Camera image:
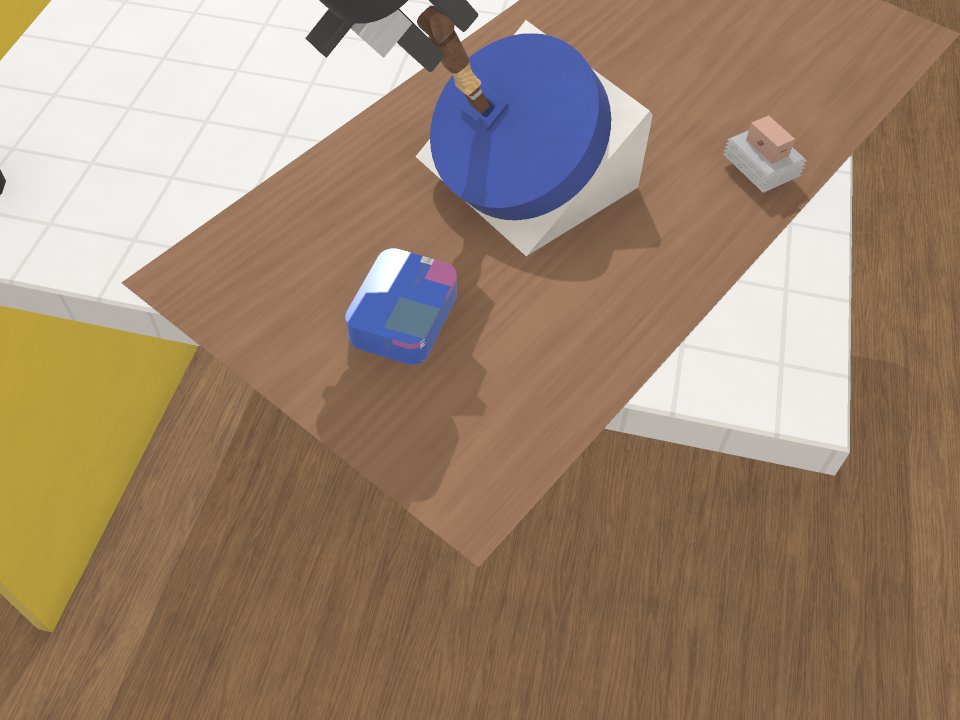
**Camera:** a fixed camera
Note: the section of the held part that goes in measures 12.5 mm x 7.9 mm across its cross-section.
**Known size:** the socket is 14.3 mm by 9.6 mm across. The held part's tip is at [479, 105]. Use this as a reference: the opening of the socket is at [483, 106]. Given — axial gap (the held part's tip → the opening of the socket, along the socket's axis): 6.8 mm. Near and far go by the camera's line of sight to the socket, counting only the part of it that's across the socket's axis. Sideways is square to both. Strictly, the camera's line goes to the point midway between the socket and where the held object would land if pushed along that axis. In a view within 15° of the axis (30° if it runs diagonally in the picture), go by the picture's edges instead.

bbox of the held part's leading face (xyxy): [469, 96, 490, 114]
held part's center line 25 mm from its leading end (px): [465, 79]
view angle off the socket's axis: 36 degrees
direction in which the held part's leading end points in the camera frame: [0.33, 0.39, 0.86]
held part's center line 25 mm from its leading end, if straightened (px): [461, 87]
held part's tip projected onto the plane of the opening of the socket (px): [484, 109]
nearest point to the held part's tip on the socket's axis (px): [478, 101]
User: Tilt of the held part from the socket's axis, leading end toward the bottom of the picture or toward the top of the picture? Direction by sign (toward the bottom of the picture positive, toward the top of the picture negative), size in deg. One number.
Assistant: 12
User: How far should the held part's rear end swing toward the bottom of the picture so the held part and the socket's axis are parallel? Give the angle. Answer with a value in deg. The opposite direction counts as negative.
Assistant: 12
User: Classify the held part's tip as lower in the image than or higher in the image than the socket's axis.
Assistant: lower
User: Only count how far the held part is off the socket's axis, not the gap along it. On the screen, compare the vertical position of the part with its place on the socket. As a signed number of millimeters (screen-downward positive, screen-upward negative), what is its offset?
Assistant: +1 mm
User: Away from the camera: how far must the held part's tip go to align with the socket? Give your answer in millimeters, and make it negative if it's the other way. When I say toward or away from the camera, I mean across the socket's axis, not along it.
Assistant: 3
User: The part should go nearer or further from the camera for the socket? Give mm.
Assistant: Further, 3 mm.
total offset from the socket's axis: 3 mm
